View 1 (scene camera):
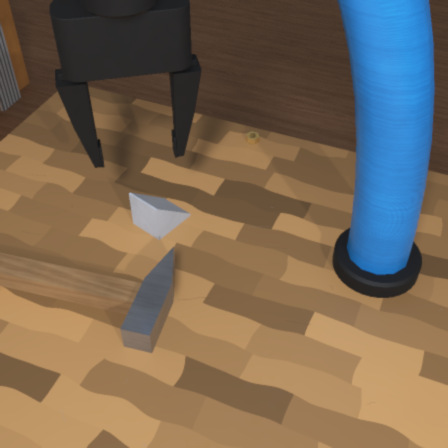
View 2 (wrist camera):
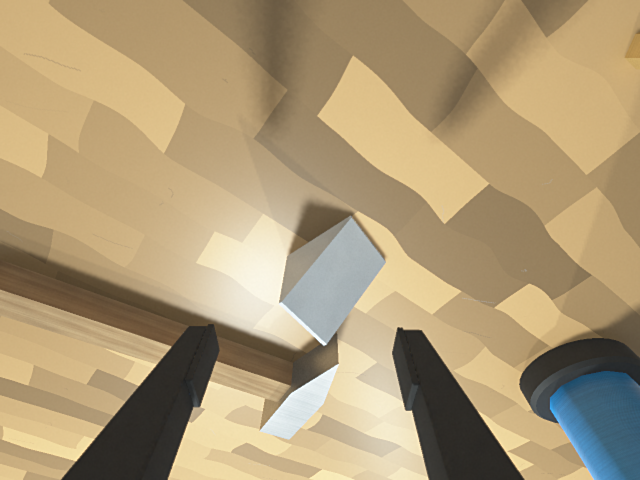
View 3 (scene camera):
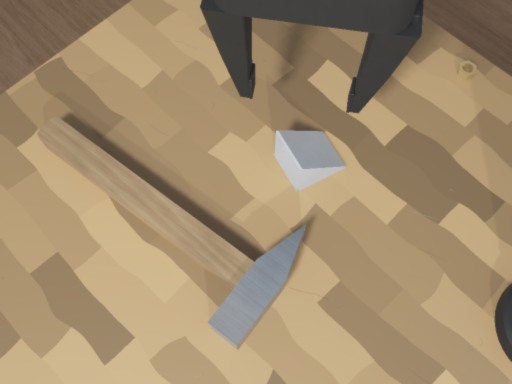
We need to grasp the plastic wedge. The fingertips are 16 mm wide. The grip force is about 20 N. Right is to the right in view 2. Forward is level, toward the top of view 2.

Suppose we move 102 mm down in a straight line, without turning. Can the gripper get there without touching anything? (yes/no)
no
